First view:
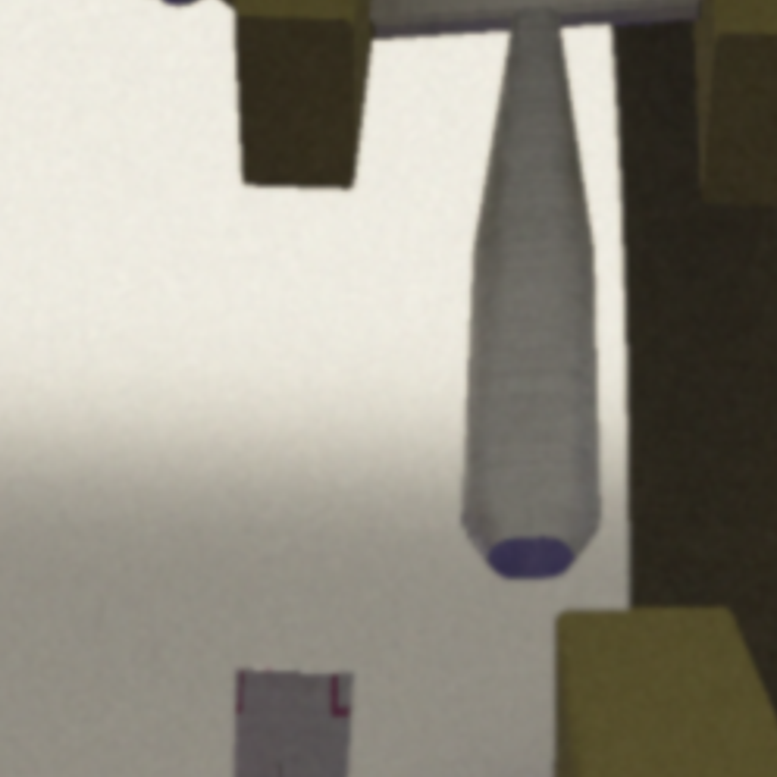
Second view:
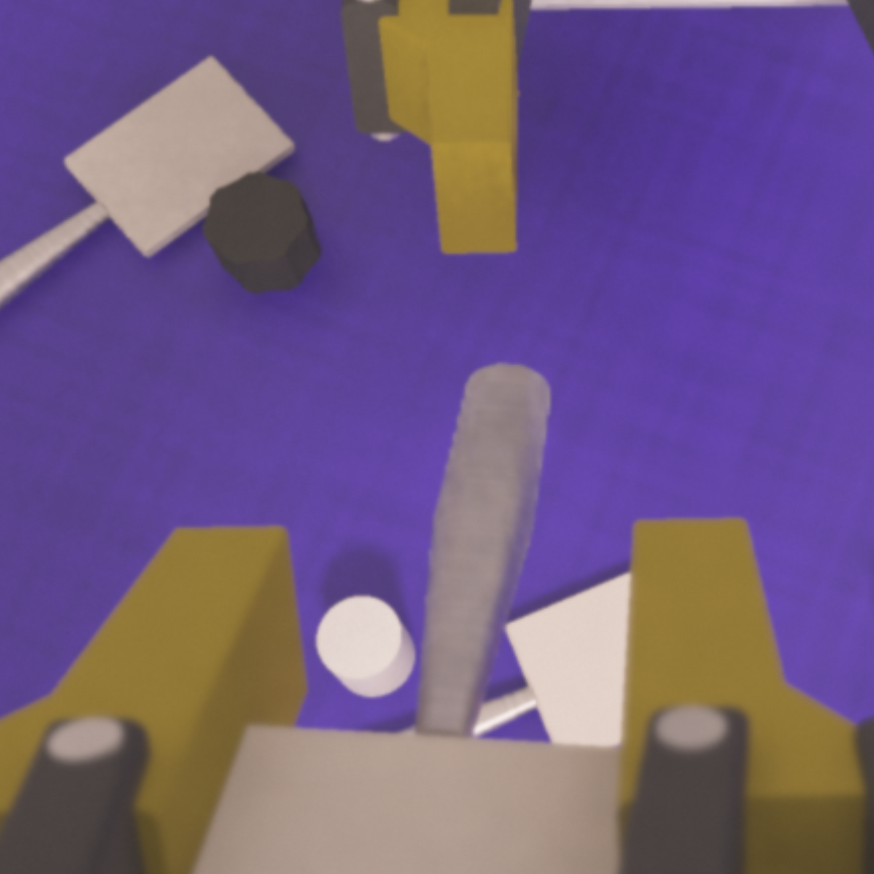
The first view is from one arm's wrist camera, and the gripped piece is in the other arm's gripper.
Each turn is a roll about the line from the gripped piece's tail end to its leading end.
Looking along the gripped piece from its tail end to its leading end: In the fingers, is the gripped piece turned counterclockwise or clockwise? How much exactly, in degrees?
6° clockwise
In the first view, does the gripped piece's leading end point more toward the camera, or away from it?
toward
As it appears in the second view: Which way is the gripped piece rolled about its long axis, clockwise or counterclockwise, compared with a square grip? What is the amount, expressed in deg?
6° clockwise
